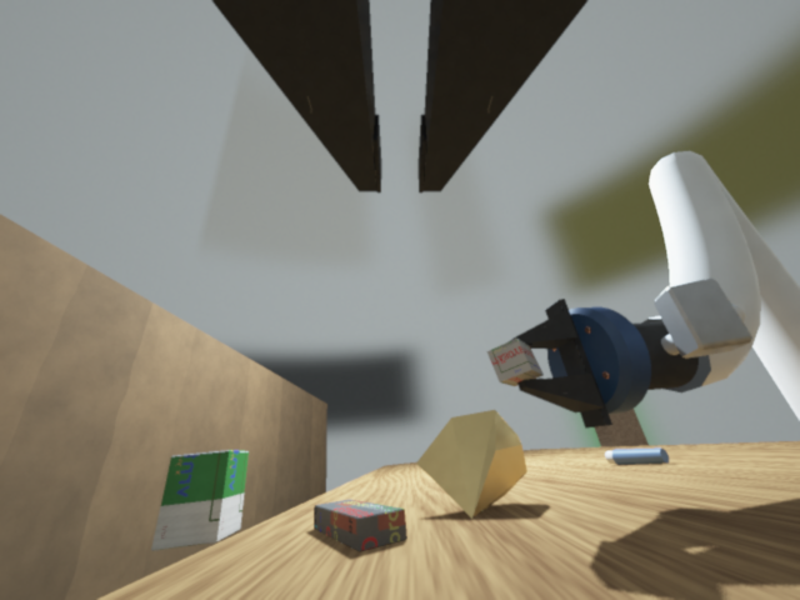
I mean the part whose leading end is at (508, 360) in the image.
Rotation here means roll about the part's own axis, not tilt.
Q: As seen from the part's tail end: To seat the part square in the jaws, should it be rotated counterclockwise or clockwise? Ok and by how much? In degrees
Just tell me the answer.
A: 9° counterclockwise
